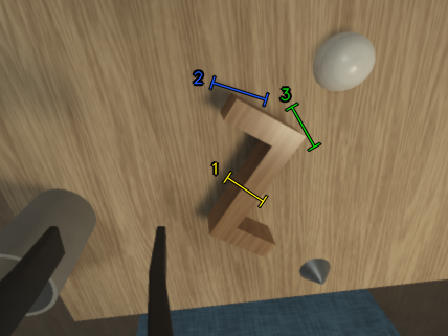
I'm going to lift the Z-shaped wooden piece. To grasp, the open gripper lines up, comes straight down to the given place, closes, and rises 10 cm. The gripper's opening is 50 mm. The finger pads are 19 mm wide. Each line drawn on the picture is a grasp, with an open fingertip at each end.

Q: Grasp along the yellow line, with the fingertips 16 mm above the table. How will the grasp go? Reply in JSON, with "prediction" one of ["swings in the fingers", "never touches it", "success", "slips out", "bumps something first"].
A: {"prediction": "success"}
